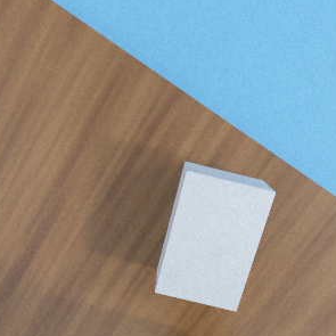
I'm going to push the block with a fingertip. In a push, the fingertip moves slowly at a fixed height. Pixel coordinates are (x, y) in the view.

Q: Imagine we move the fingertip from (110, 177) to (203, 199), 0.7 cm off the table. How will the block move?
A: It slides, and turns clockwise by about 40° (seen from above).
